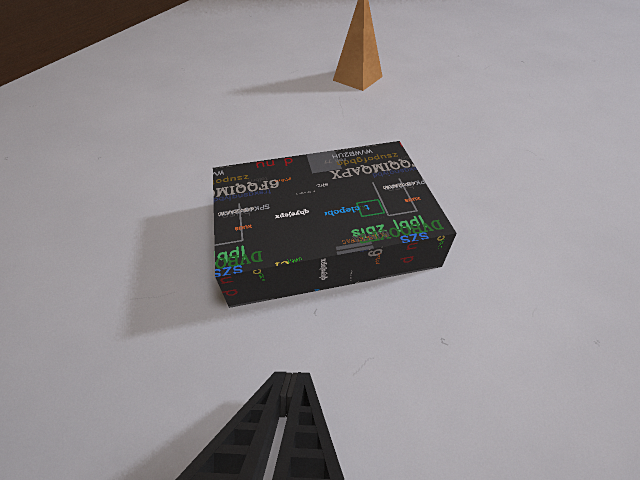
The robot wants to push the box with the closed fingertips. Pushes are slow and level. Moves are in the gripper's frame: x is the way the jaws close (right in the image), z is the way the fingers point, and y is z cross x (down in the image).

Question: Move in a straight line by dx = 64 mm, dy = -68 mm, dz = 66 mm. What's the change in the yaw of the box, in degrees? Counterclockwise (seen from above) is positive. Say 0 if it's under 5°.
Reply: 29

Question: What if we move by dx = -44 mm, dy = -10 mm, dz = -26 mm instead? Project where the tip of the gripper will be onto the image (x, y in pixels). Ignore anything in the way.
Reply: (128, 385)

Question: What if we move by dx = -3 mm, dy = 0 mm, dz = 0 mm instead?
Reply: (284, 381)
